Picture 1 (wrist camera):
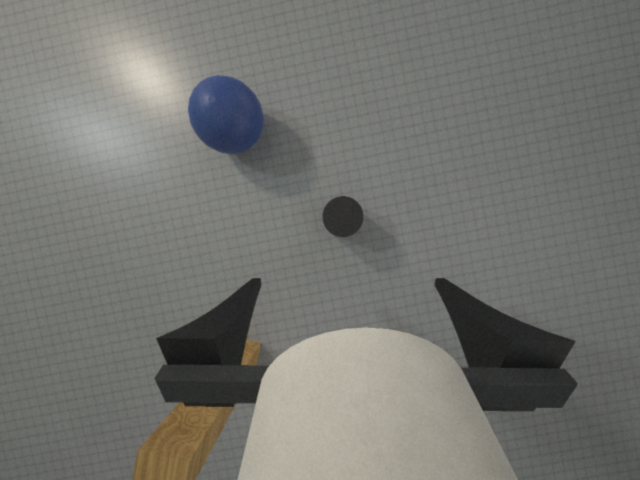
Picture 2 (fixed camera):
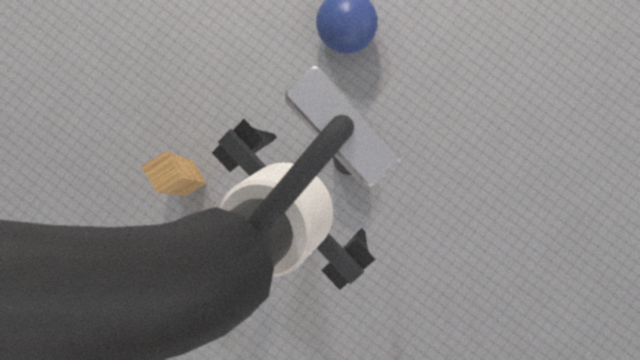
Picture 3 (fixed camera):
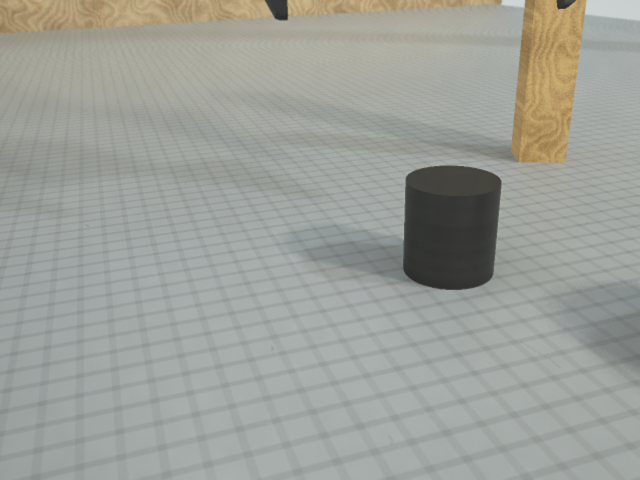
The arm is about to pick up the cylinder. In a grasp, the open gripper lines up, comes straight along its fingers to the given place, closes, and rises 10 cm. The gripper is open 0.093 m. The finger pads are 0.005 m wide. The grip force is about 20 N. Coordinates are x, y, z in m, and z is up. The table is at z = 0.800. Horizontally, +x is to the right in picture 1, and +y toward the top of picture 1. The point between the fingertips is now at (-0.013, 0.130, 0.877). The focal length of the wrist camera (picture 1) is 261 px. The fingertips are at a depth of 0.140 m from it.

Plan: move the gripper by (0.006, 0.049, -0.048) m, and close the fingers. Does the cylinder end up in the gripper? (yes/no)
no

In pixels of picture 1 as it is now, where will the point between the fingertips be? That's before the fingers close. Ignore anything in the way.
(350, 199)

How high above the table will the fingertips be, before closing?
0.029 m

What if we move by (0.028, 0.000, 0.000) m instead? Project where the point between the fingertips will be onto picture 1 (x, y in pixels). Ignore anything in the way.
(399, 281)

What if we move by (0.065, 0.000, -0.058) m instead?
(428, 266)

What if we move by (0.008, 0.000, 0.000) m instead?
(362, 281)

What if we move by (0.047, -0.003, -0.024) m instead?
(420, 279)

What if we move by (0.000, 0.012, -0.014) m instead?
(345, 256)

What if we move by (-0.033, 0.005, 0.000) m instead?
(285, 270)

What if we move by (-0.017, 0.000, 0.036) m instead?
(309, 298)
